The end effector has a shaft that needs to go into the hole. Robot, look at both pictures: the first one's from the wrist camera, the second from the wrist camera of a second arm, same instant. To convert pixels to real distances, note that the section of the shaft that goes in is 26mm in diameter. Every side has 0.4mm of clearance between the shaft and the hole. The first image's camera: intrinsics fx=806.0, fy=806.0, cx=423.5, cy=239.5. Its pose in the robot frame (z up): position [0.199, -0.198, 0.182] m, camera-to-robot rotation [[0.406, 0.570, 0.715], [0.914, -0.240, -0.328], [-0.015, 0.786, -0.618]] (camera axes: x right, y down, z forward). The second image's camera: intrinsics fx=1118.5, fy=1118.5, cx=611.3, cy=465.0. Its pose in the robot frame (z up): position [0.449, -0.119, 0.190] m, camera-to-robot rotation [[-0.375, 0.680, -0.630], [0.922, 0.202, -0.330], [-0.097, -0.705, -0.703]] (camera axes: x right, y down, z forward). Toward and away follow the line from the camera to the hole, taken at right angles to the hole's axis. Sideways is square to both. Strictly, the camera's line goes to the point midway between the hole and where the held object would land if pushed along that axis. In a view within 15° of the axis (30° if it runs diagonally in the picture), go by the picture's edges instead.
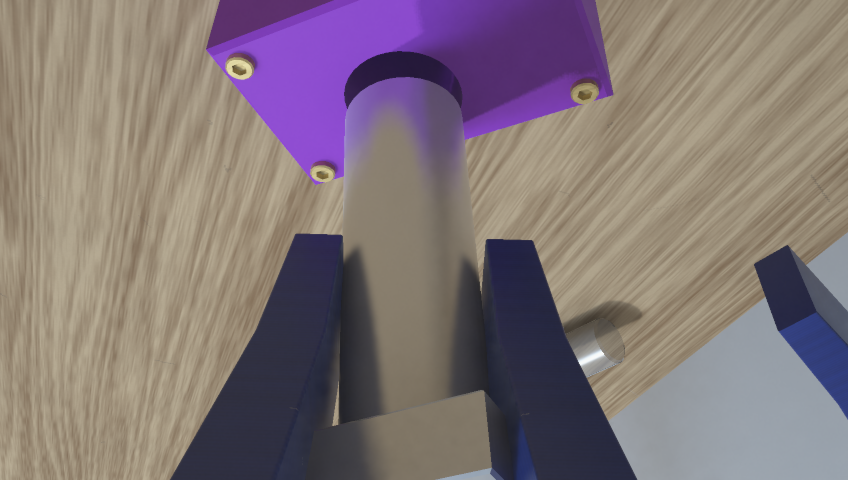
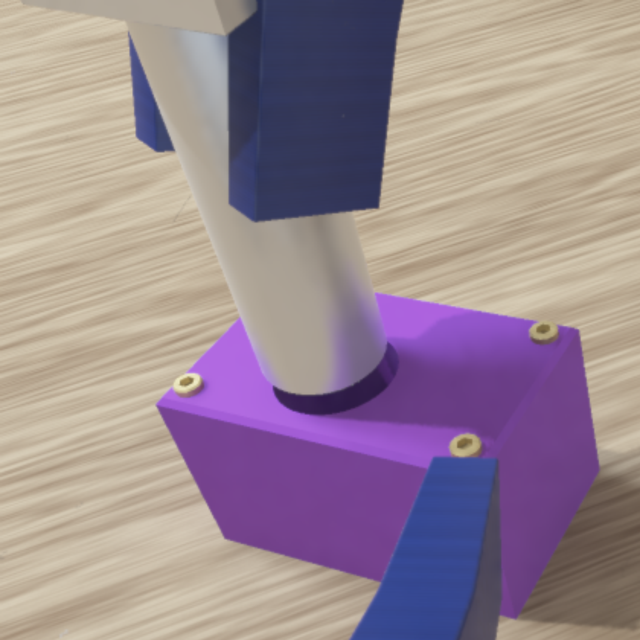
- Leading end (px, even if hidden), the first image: (403, 116)
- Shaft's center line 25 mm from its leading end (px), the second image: (293, 260)
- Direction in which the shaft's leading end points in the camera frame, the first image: [-0.04, -0.79, 0.62]
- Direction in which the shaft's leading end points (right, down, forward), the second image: [0.06, 0.67, 0.74]
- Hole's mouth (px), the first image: (403, 98)
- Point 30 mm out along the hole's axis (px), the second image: (293, 252)
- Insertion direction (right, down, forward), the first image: [0.01, -0.79, 0.62]
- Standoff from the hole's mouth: 4.7 mm
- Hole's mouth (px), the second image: (335, 372)
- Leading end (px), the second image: (326, 357)
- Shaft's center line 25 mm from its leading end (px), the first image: (407, 200)
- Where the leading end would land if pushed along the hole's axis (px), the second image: (332, 375)
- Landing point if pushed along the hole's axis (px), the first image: (404, 102)
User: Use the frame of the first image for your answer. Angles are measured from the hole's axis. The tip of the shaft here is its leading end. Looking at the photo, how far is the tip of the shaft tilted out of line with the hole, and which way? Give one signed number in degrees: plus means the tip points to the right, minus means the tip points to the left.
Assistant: -3°
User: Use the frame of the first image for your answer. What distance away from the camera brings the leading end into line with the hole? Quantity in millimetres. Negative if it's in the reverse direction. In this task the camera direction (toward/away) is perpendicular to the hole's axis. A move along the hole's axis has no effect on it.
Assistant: -1.0
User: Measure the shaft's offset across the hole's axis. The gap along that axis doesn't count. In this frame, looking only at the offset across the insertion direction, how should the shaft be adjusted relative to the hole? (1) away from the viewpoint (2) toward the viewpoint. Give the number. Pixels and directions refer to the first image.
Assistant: 2
